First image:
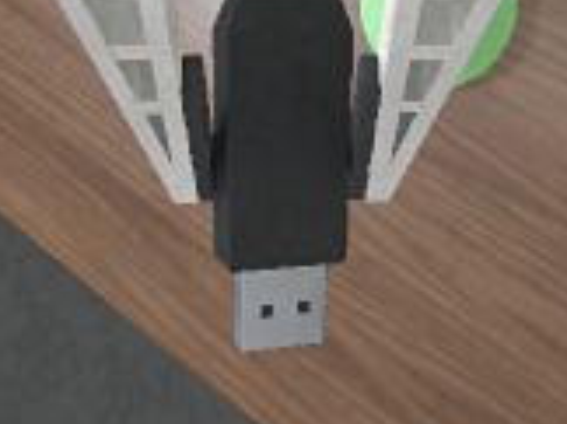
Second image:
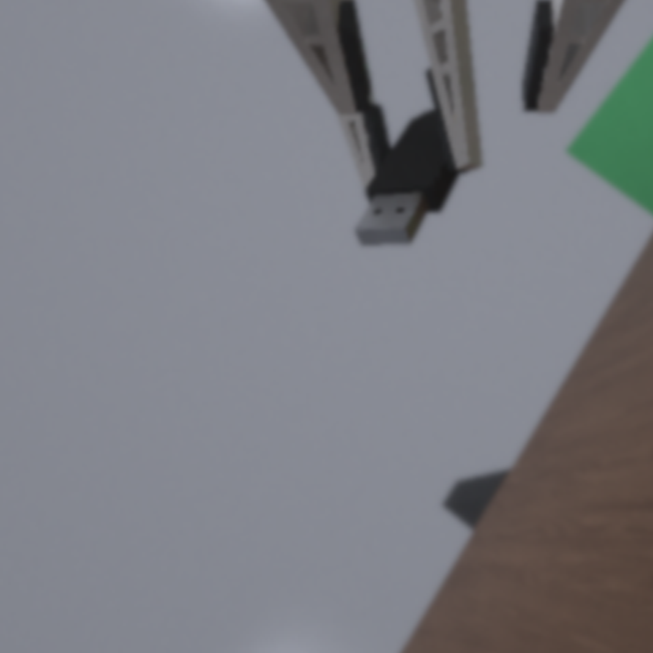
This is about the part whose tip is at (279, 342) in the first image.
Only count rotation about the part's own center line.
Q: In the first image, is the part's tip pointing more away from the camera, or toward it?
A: Away

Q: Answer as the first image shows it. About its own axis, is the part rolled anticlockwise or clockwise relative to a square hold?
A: Anticlockwise

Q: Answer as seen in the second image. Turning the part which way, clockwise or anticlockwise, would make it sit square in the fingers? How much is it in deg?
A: Anticlockwise, 18.4°
